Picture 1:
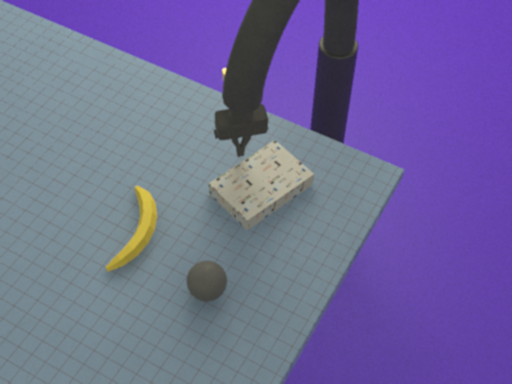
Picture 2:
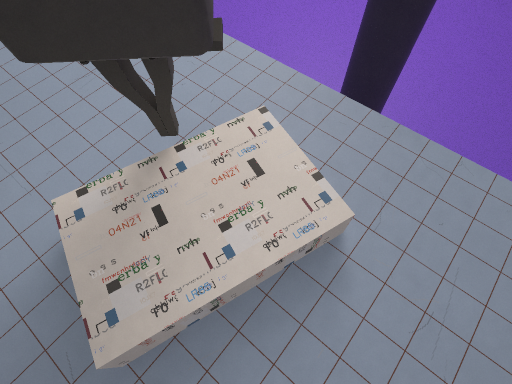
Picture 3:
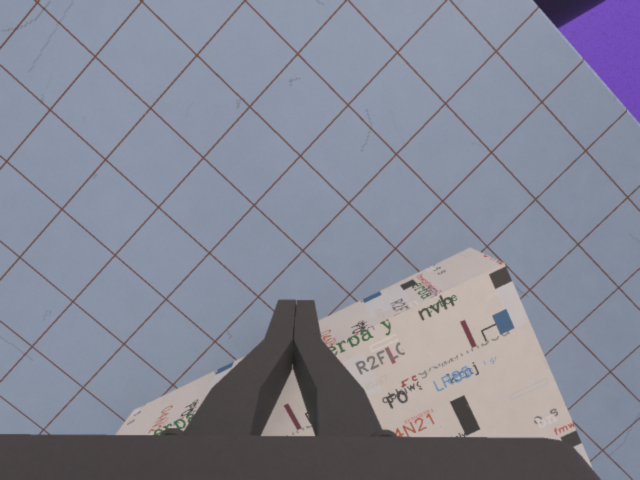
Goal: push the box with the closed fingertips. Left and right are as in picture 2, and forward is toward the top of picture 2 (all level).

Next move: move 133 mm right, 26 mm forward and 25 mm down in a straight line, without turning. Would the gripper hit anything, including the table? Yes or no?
Yes
